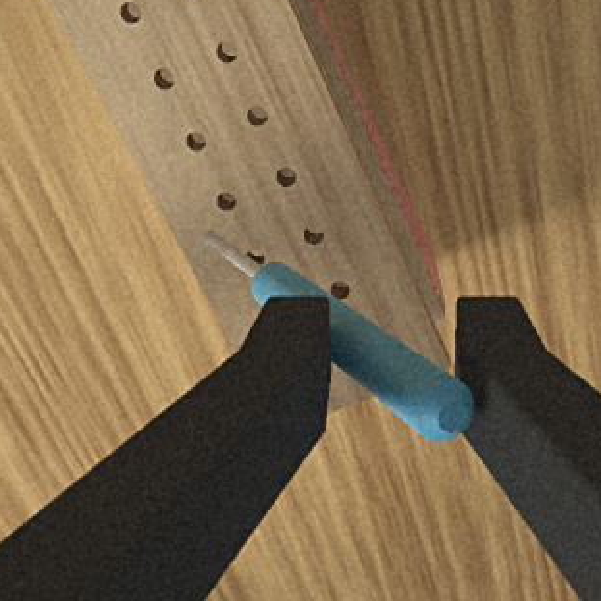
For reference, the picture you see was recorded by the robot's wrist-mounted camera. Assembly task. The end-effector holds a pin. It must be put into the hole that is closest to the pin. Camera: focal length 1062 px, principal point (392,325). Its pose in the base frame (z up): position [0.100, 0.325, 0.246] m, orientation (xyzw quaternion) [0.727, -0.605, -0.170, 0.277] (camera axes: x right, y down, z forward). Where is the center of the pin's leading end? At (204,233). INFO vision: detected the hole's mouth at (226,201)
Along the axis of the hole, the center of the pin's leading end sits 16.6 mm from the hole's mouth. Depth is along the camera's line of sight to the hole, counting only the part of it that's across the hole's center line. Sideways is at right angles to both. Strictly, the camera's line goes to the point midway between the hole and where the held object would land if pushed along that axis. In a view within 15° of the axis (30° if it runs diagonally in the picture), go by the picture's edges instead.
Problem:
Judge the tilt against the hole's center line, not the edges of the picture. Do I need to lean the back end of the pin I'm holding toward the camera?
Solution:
No.

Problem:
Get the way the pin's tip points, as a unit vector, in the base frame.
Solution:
[-0.37, 0.29, -0.89]

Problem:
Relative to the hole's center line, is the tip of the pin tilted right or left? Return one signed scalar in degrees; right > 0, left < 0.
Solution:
-20

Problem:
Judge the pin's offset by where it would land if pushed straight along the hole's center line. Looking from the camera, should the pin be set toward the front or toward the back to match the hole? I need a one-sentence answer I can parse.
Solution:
It should be set toward the front.

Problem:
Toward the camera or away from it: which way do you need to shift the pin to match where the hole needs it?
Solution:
Toward

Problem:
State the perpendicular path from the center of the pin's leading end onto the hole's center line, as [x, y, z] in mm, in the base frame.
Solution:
[1.5, -1.7, -0.1]

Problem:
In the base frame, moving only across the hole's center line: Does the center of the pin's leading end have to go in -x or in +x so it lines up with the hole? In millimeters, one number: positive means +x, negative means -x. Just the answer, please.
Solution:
1
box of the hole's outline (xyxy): [216, 192, 235, 211]
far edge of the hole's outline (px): (222,210)
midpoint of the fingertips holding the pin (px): (392,338)
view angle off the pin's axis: 20 degrees
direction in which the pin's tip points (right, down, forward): [-0.43, -0.28, 0.86]
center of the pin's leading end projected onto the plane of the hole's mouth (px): (217,206)
